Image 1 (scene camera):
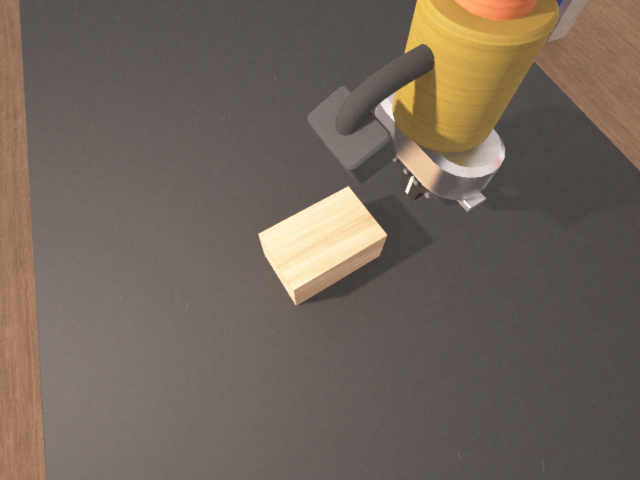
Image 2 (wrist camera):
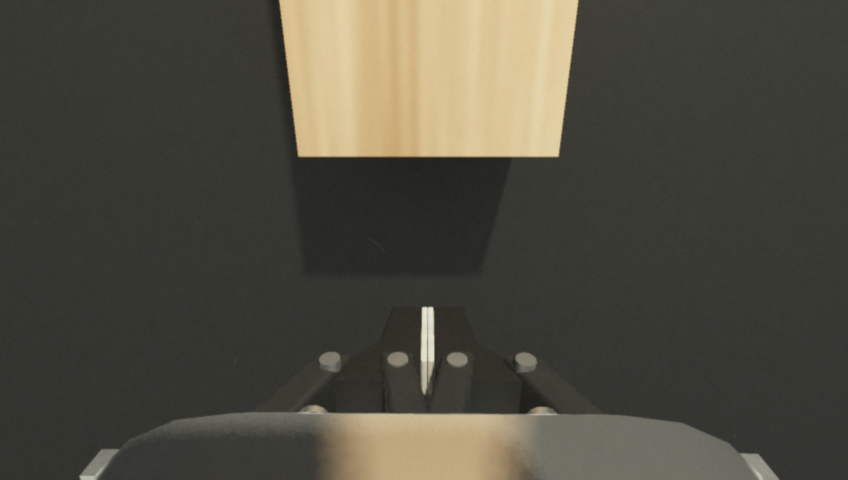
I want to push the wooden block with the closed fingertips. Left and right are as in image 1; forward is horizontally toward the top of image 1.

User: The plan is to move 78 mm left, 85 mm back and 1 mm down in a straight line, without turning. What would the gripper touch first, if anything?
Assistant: The wooden block
